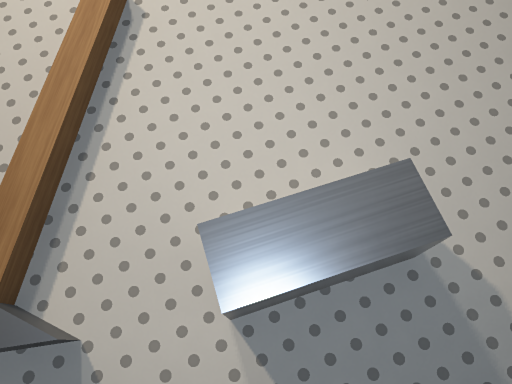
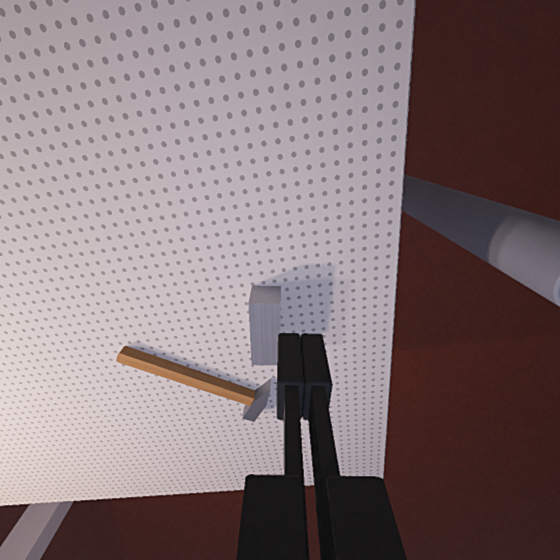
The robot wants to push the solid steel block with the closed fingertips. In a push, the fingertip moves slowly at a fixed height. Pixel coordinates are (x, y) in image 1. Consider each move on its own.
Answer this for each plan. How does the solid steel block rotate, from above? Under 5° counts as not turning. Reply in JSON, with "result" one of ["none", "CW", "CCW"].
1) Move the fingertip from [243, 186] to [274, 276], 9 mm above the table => {"result": "CCW"}
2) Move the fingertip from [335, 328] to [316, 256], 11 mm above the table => {"result": "none"}
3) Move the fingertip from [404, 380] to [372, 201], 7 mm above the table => {"result": "CCW"}
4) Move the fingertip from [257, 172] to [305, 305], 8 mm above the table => {"result": "CCW"}
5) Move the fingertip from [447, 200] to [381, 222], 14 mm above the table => {"result": "none"}
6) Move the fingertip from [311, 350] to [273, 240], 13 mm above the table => {"result": "CW"}
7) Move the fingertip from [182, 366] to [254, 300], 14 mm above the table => {"result": "none"}
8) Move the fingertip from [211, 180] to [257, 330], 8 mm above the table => {"result": "CCW"}
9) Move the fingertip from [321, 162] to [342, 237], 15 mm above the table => {"result": "CW"}
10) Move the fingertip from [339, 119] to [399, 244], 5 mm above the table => {"result": "CW"}
